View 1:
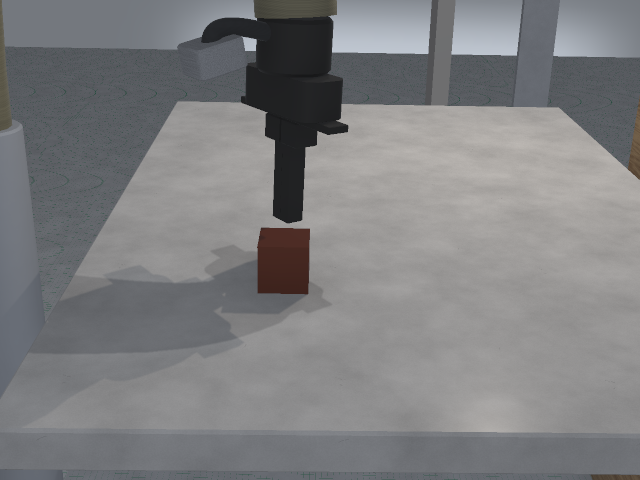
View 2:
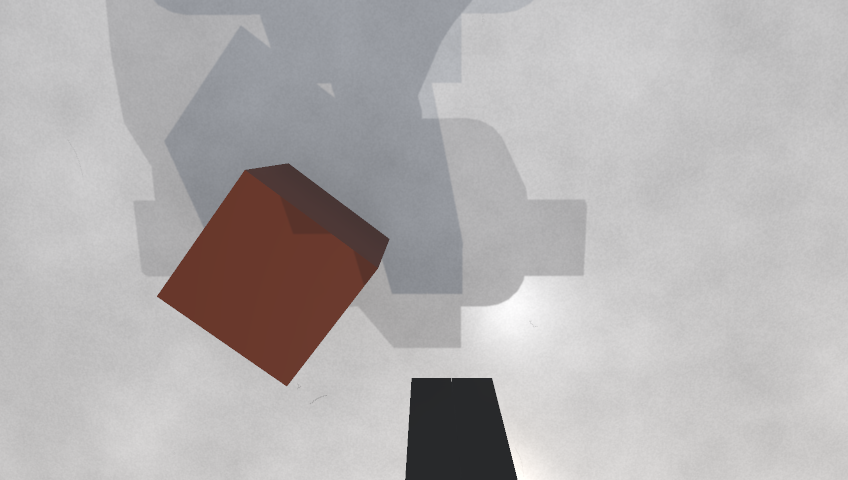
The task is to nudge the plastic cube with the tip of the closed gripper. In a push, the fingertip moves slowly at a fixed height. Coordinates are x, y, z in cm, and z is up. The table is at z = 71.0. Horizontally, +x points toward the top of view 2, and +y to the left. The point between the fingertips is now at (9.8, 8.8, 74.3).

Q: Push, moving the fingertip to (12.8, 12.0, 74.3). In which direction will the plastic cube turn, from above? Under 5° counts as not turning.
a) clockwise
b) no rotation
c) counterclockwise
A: c
